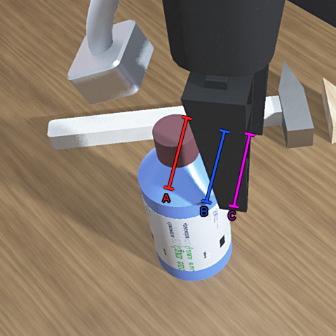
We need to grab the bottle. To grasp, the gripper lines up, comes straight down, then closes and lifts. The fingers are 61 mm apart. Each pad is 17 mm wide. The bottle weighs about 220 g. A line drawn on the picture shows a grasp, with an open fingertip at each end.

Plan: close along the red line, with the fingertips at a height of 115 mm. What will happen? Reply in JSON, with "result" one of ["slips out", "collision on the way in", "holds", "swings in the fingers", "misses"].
{"result": "holds"}
